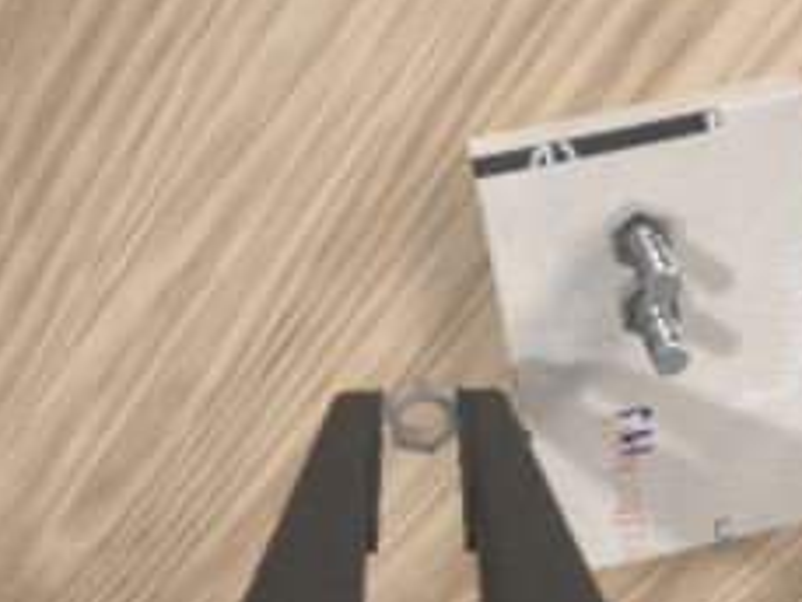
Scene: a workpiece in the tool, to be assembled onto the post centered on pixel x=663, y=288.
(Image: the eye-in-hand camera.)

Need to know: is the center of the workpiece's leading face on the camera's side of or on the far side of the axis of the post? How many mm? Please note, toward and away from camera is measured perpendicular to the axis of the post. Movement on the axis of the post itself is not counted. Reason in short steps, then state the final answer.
Leading end at [418, 406], post at [663, 288]
Gap along the axis ≈ 6.2 mm
Pushed straight on, it lands at [418, 382]
Its miss has a component of 38.8 px away from the camera
Scale that way ≈ 5.68 px/mm
Offset = 38.8 / 5.68 = 6.8 mm
Answer: 6.8 mm to the far side
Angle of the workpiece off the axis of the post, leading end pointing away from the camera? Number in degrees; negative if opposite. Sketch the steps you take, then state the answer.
Leading end at [418, 406]
10 mm back along its center line: [428, 441]
If it were straight, that would be at [418, 447]
The difference has a component of 3.7 px towards the camera
At about 5.79 px/mm, that's 3.7 / 5.79 = 0.6 mm
Its rear end leans asin(0.6 / 10) = 3° that way, so its leading end points away from the camera
Answer: 3
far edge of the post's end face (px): [665, 304]
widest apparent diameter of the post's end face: 40 px
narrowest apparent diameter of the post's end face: 33 px
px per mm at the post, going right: 6.8
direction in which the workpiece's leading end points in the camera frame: [-0.11, -0.18, 0.98]
